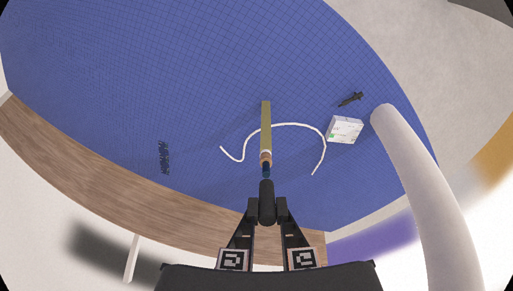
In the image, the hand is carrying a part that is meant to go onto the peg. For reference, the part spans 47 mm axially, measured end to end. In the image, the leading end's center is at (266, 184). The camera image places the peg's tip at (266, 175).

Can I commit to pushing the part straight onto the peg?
Yes. It's lined up and straight, so slide it straight on.
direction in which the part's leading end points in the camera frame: [0.03, -0.38, 0.93]
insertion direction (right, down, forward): [0.03, -0.38, 0.93]
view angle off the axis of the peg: 32°
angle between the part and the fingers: 0°
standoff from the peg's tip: 16.7 mm
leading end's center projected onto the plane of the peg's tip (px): (266, 175)
